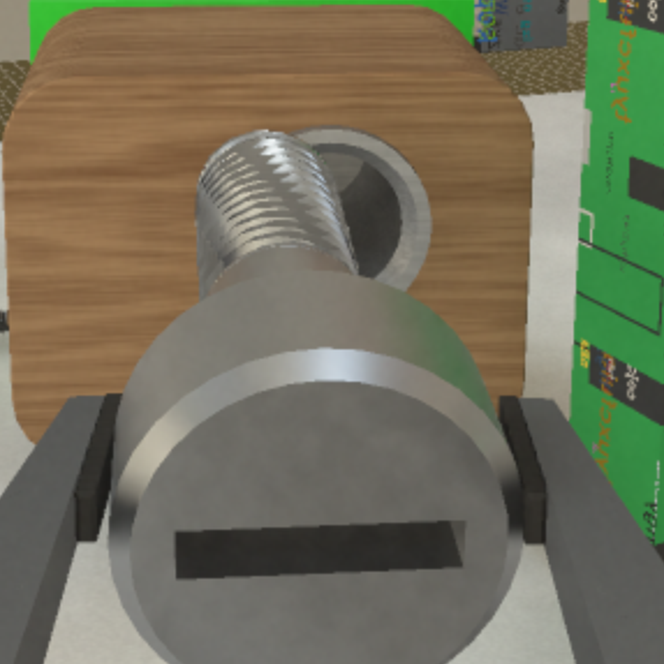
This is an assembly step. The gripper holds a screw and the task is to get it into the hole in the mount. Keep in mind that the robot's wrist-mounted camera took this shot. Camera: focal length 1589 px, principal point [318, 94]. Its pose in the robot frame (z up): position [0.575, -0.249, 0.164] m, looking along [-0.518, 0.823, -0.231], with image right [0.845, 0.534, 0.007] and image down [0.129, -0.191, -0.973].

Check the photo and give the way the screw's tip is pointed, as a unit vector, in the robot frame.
[-0.61, 0.79, 0.09]
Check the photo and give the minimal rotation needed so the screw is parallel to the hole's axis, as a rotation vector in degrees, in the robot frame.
[-4, -3, 0]
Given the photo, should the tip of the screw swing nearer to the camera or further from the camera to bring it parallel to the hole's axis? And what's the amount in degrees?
Further, 5°
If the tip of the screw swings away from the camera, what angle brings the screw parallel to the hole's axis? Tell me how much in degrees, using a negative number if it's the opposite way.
+5
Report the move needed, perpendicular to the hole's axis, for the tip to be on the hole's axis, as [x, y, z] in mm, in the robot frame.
[7.5, 5.7, -6.3]
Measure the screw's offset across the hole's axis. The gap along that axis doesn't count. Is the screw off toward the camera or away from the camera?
toward the camera
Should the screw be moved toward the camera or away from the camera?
away from the camera
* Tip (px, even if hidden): [265, 193]
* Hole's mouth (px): [329, 229]
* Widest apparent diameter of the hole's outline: 150 px
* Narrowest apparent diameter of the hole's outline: 141 px
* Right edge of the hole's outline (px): [402, 211]
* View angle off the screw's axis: 22°
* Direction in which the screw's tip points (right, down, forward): [-0.09, -0.32, 0.94]
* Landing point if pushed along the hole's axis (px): [264, 187]
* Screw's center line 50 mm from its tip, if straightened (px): [288, 327]
